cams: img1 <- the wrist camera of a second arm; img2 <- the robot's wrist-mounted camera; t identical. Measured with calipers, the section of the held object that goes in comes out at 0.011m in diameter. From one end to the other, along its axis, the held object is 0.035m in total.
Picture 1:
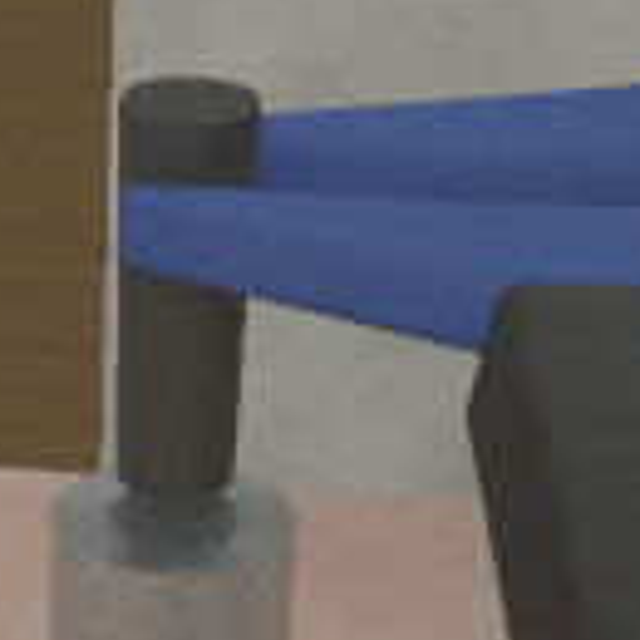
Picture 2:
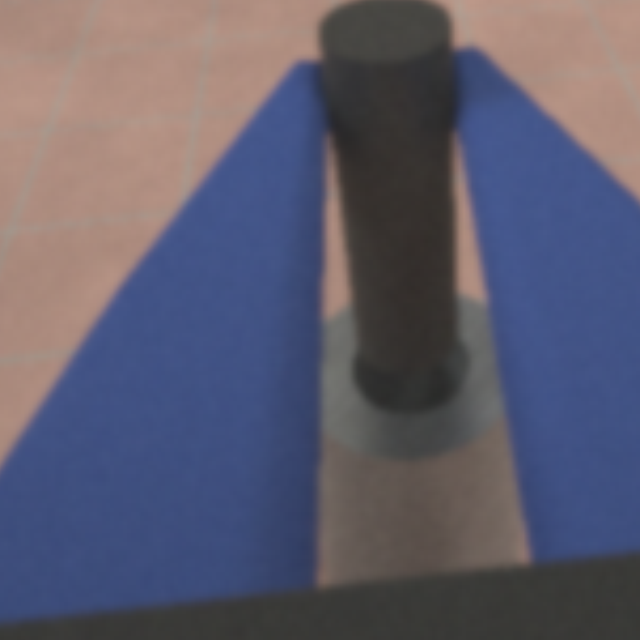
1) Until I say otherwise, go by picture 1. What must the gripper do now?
It's lined up and straight, so push it straight in.
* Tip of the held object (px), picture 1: [174, 472]
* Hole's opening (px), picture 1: [174, 515]
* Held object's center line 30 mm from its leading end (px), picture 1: [188, 152]
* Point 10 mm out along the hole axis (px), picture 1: [178, 413]
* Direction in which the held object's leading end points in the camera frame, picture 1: [0.02, 0.89, 0.45]
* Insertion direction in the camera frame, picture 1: [0.02, 0.89, 0.45]
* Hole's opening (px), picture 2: [410, 364]
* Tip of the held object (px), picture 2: [407, 331]
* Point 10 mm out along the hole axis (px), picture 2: [405, 286]
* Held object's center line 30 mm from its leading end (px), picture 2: [388, 71]
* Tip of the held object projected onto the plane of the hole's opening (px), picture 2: [409, 363]
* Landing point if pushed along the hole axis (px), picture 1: [173, 515]
